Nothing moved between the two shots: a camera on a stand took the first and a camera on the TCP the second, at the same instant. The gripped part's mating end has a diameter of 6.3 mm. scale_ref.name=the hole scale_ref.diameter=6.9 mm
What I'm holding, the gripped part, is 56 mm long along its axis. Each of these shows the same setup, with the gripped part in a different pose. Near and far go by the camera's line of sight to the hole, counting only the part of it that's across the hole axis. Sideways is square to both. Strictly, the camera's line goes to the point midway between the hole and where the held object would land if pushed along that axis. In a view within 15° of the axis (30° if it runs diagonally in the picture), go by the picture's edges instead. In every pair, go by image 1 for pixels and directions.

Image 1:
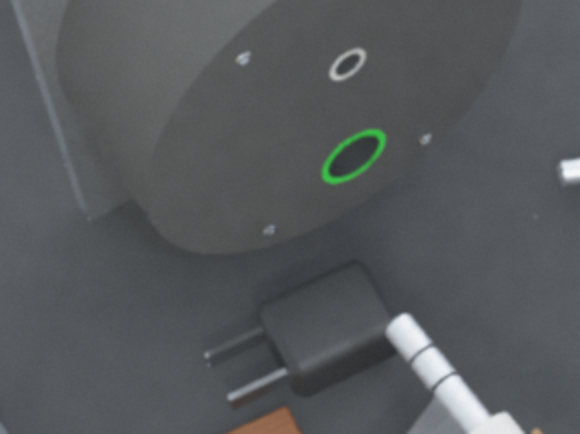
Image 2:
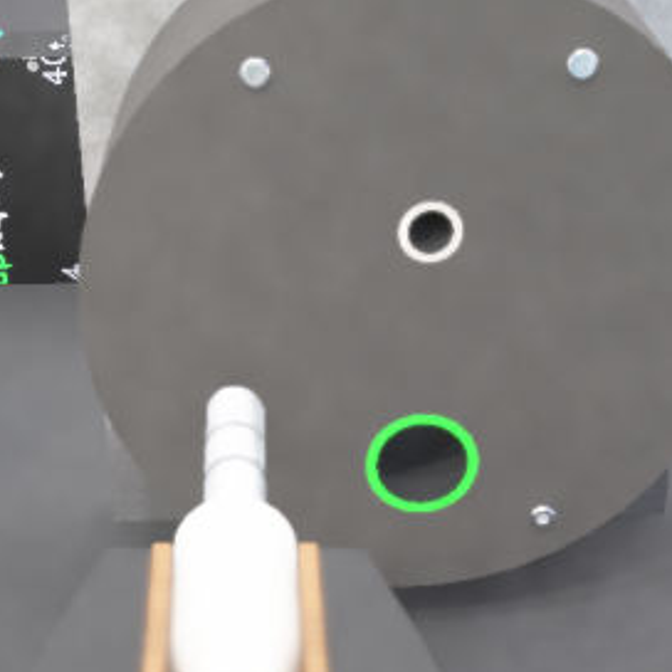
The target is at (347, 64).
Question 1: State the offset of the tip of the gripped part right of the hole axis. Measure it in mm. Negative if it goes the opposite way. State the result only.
-25.3
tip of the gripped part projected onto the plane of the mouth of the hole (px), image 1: (242, 117)

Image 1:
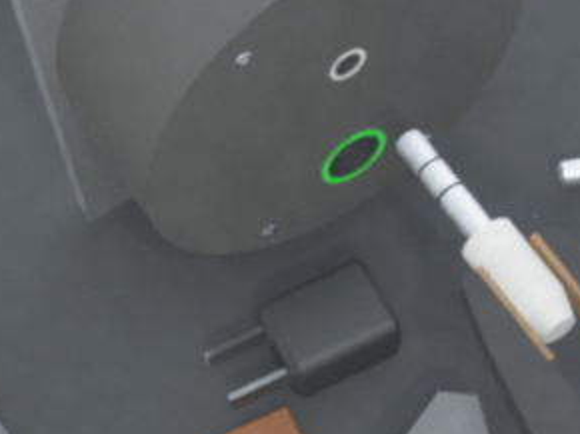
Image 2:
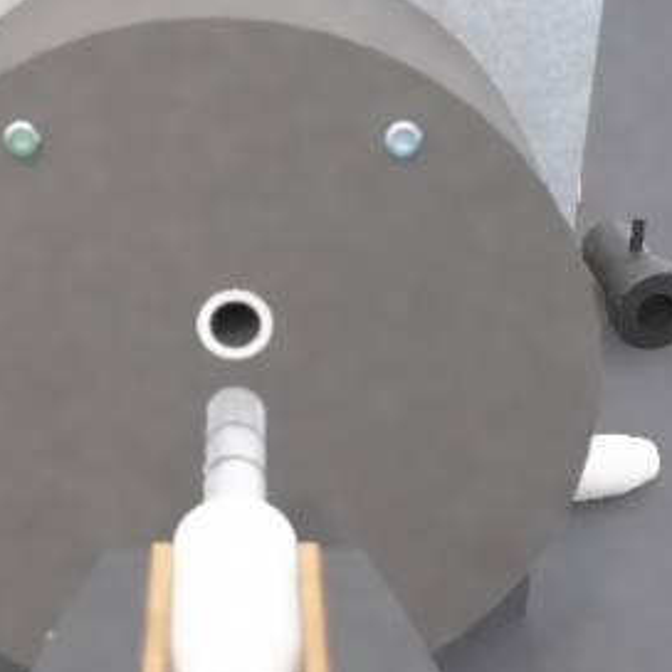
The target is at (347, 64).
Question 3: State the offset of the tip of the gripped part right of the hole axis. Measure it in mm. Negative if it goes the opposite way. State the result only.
0.0
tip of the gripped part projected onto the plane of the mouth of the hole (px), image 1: (347, 64)

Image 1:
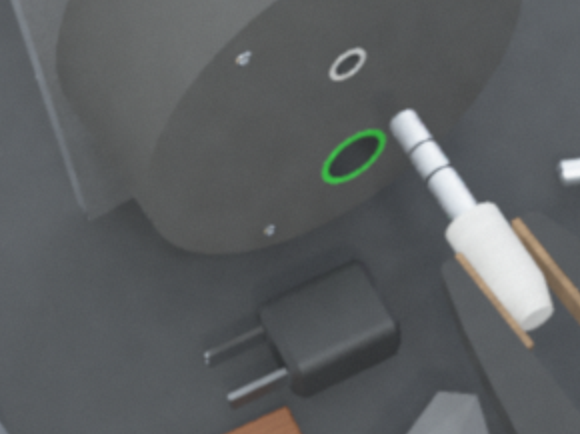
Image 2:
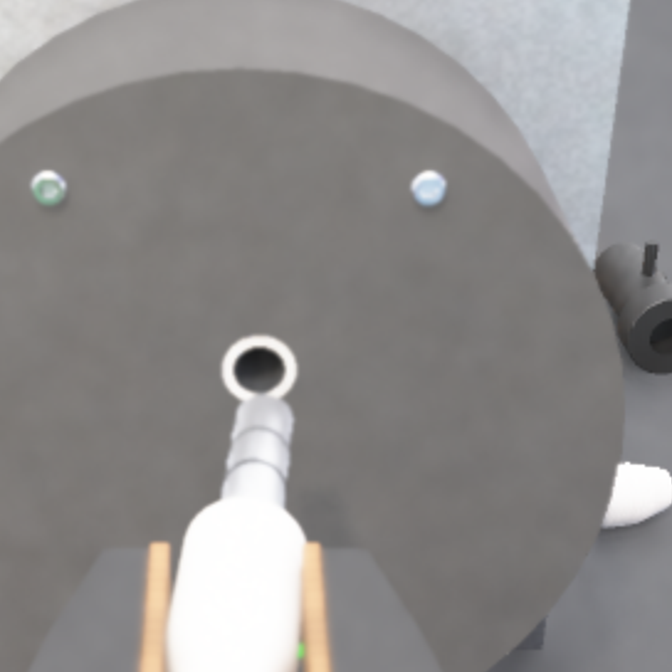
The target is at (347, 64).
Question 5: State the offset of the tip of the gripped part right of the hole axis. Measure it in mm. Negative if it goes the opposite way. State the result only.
1.7
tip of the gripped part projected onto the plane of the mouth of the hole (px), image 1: (348, 52)

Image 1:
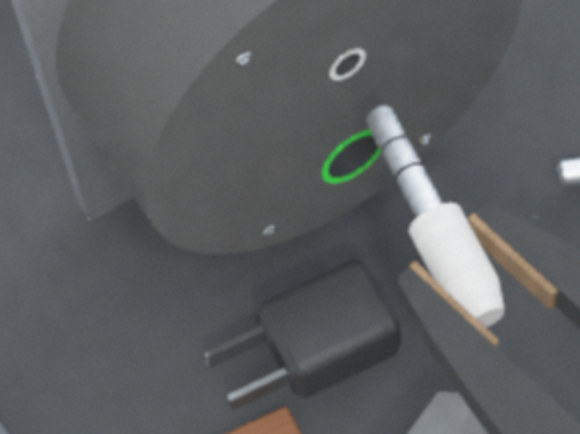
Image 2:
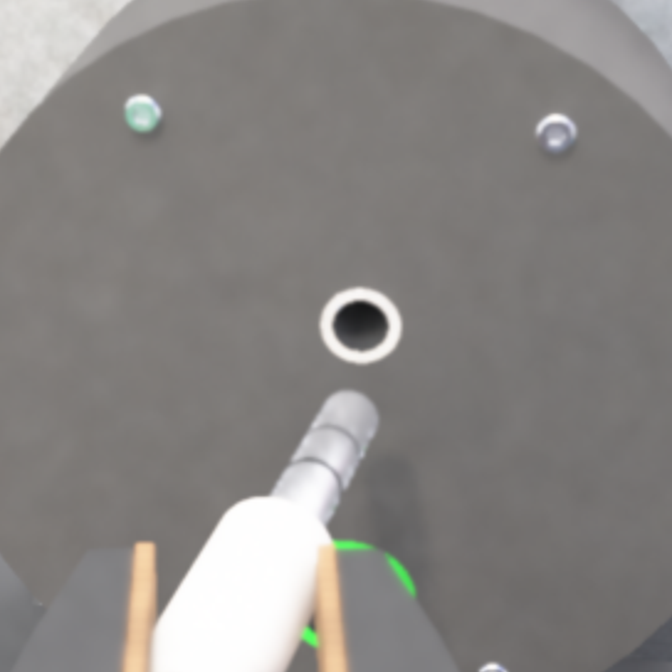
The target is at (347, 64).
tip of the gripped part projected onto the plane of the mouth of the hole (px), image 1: (349, 77)

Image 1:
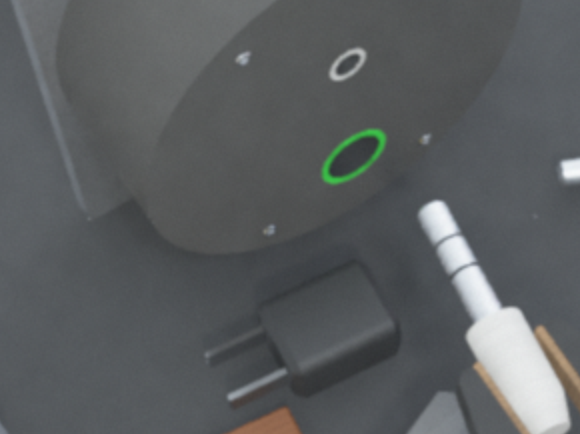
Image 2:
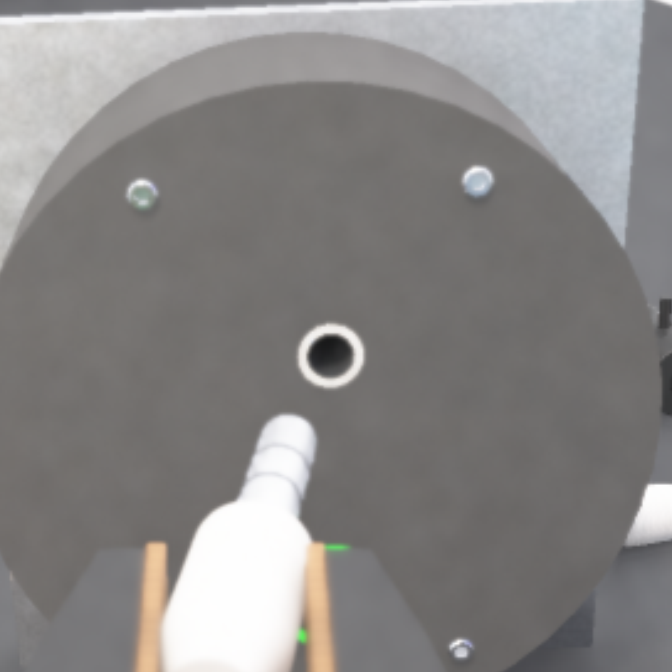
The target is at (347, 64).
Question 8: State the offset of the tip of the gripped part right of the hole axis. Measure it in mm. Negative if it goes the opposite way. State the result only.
-5.3
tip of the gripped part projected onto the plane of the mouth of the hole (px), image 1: (317, 65)
